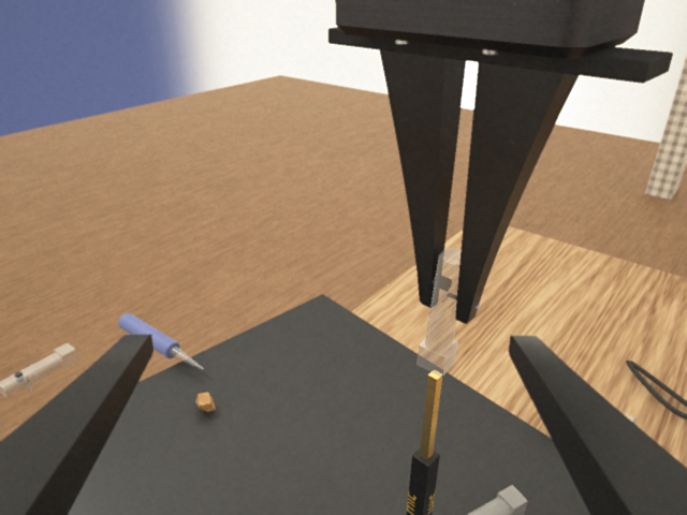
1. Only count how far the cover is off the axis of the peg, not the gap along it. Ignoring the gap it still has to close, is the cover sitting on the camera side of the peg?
Yes

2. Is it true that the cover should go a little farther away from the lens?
Yes

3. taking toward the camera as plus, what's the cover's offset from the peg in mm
+3.5 mm

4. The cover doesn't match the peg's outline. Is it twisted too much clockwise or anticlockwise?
anticlockwise

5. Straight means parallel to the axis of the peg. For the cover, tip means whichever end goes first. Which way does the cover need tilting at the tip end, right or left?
Right

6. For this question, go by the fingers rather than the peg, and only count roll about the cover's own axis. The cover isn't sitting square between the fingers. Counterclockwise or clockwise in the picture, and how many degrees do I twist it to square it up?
Clockwise, 7°
